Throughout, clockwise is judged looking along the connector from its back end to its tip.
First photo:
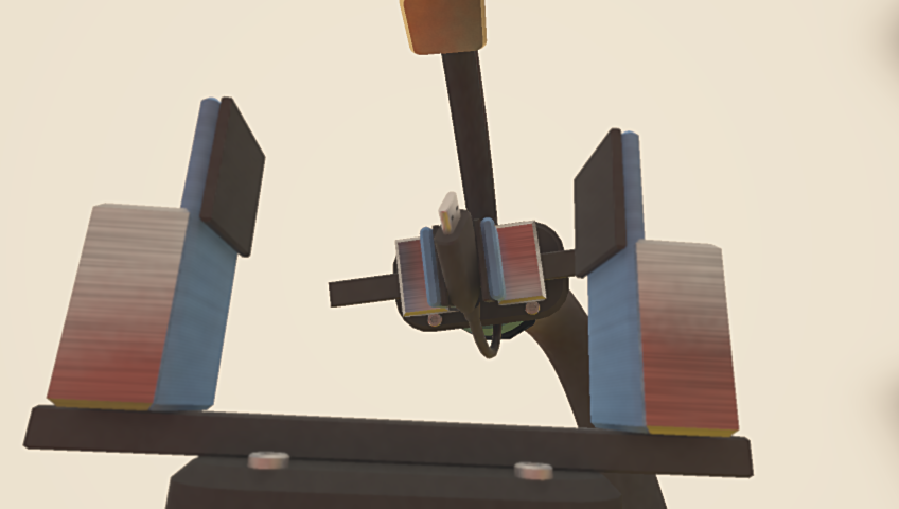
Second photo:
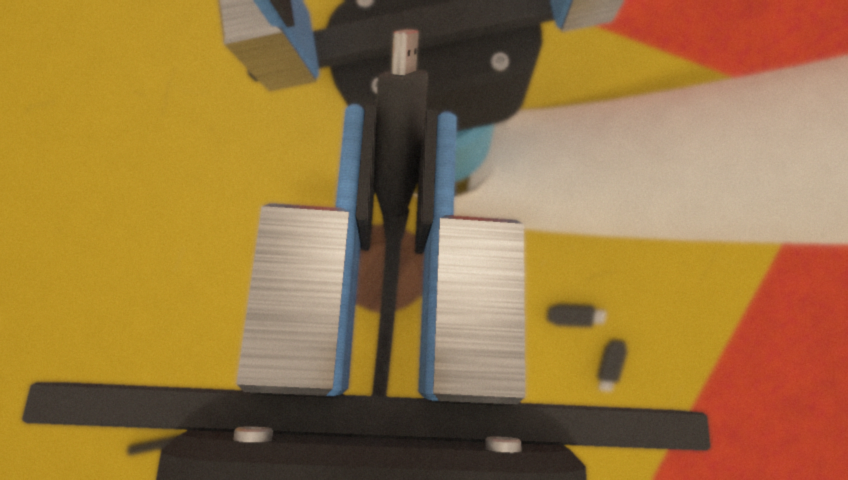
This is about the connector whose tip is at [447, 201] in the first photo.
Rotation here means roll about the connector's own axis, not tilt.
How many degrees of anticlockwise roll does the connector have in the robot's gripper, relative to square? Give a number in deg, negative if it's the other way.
18.3

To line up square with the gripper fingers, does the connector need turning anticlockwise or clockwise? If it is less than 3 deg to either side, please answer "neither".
clockwise
